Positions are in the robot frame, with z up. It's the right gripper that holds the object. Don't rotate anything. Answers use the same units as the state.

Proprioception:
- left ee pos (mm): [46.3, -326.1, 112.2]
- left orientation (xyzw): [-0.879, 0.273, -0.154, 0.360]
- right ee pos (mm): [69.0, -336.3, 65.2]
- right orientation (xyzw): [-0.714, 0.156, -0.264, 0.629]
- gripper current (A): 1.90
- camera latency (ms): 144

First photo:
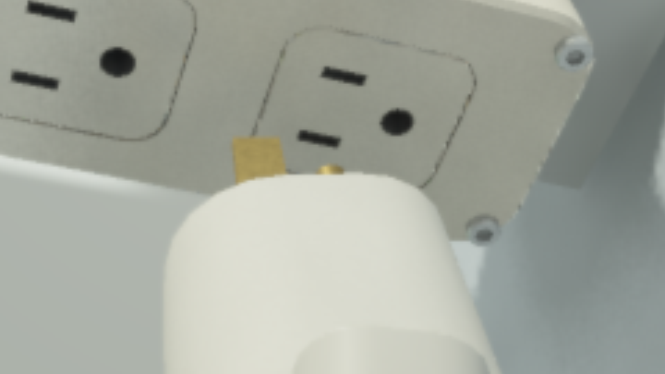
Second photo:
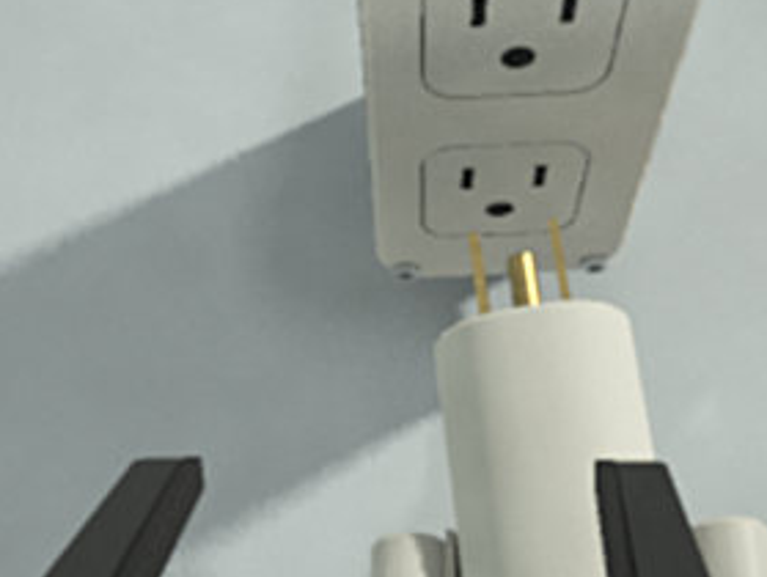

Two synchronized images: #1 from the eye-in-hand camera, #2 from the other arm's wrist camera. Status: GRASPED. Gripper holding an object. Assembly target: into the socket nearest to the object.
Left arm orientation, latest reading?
[-0.879, 0.273, -0.154, 0.360]

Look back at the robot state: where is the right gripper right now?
[69.0, -336.3, 65.2]

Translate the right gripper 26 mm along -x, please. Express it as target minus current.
[-26.0, 0.0, 0.0]
